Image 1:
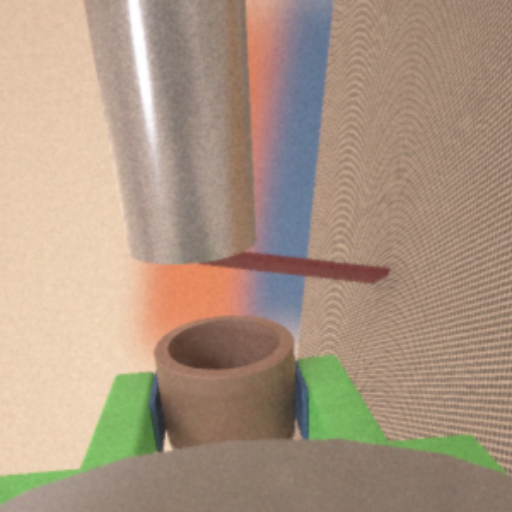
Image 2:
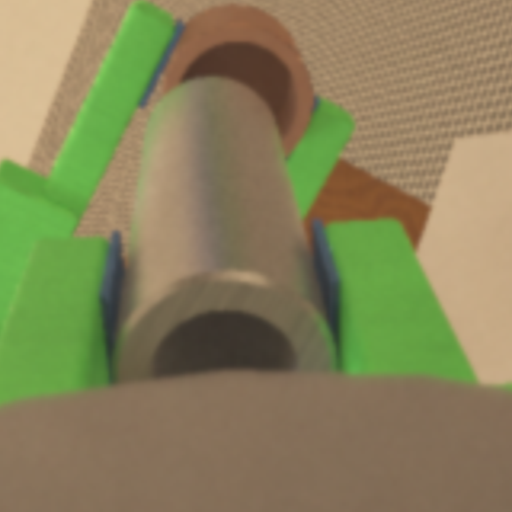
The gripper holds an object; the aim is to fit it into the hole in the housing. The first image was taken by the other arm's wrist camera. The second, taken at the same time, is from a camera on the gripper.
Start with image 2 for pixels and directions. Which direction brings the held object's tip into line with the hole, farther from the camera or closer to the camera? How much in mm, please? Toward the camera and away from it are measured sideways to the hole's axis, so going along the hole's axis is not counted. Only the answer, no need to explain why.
Closer, 0.8 mm
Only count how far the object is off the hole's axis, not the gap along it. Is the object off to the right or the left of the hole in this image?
The left
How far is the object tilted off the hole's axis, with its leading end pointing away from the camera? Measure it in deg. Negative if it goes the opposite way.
0
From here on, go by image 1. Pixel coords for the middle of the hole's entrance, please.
(223, 342)
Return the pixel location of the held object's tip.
(192, 244)
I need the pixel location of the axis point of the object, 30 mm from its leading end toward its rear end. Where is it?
(171, 55)
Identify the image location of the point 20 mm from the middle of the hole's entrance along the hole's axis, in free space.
(215, 252)
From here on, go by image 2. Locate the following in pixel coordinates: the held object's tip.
(211, 144)
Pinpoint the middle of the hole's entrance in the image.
(237, 103)
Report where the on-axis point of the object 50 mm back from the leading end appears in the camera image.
(218, 253)
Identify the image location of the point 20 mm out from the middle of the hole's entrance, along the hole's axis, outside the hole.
(241, 131)
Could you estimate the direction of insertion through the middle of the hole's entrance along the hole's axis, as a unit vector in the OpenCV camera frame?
[-0.03, -0.46, 0.89]
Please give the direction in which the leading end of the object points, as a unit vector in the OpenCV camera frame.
[-0.03, -0.46, 0.89]
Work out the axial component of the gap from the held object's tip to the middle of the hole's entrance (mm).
23.1 mm
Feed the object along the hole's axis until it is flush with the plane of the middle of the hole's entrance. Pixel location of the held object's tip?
(209, 110)
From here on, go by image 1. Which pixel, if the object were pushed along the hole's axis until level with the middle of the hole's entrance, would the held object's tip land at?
(204, 352)
